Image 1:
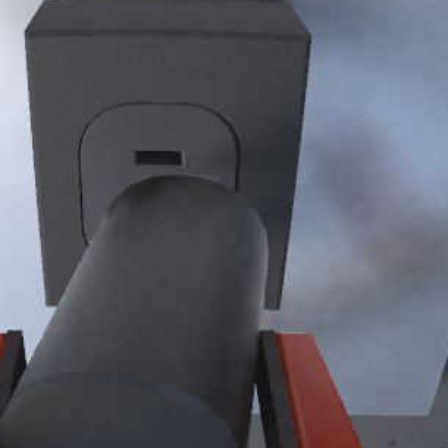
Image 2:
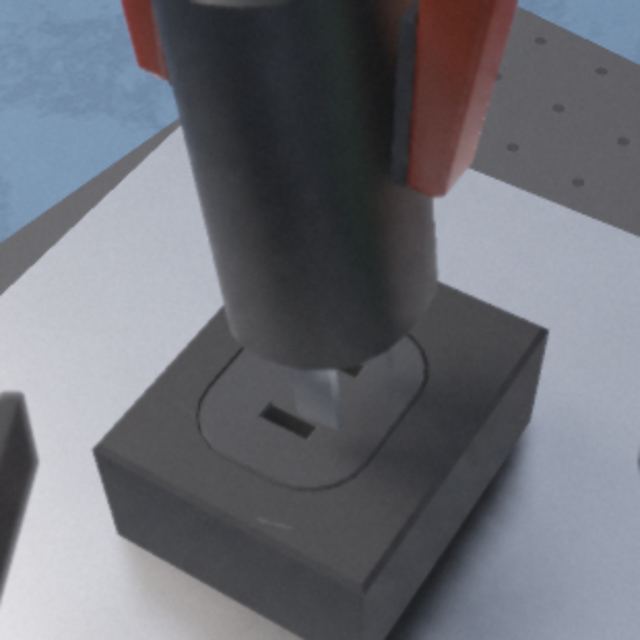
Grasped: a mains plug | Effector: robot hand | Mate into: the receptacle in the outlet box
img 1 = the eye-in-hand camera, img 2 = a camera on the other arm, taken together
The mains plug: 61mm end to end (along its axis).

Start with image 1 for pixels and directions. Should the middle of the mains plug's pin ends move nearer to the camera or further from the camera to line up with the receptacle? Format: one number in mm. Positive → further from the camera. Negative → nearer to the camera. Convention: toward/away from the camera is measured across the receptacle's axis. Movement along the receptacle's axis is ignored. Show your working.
Image 1: tip at (196, 214), receptacle at (158, 193)
Image 2: tip at (347, 390), receptacle at (314, 389)
Let g be the gap along the axis, d the offset away from image 1's camera, and s the offset to the right in image 1
s ≈ 6.0 mm
In image 1 it looks 3.2 mm out along the axis: 0.46 g + 0.89 d - 0.05 s = 3.2
In image 2 it looks -0.3 mm out along the axis: 0.63 g - 0.67 d - 0.4 s = -0.3
Solving: g = 4.8 mm, d = 1.4 mm
Final answer: -1.4
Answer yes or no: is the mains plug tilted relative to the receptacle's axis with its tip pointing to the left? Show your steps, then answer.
Tip at (196, 214)
50 mm back along its center line: (138, 413)
If it were straight, that would be at (212, 437)
The difference has a component of 73.1 px to the left
At about 9.29 px/mm, that's 73.1 / 9.29 = 7.9 mm
Its back end leans asin(7.9 / 50) = 9° that way, so its tip points to the right
Final answer: No
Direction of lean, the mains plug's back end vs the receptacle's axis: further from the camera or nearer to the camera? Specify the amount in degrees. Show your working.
Tip at (196, 214)
50 mm back along its center line: (138, 413)
If it were straight, that would be at (212, 437)
The difference has a component of 20.8 px nearer to the camera
At about 6.59 px/mm, that's 20.8 / 6.59 = 3.2 mm
Its back end leans asin(3.2 / 50) = 4° that way, so its tip points further from the camera
Final answer: Nearer, 4°
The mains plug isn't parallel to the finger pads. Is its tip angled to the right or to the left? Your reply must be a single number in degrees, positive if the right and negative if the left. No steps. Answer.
11
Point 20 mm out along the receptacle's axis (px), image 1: (158, 257)
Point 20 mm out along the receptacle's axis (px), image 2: (310, 289)
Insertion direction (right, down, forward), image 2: [0.01, 0.56, 0.83]
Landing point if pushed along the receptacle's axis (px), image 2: (347, 413)
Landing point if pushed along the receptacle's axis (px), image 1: (195, 200)
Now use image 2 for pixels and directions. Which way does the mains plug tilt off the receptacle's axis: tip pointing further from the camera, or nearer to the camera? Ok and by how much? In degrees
Nearer, 8°
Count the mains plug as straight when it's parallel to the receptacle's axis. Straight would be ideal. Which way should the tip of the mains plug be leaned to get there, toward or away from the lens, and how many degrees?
Away from the lens, 8°
